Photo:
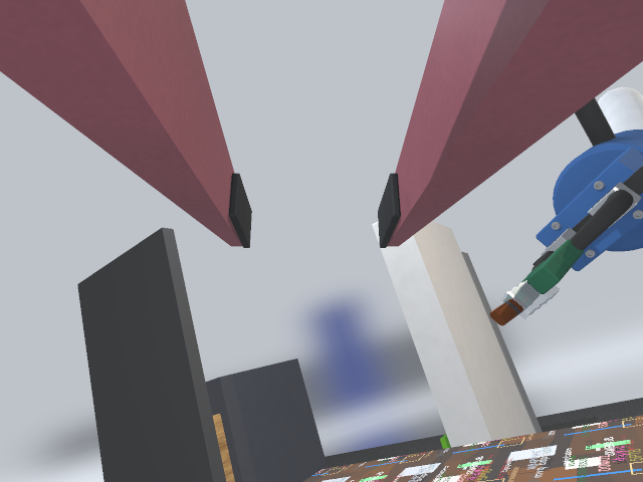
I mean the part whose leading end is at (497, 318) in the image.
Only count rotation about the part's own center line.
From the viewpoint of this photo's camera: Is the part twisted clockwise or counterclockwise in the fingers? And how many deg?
8.8 degrees counterclockwise
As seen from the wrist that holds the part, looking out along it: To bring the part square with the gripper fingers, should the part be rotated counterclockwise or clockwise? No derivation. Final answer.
Counterclockwise
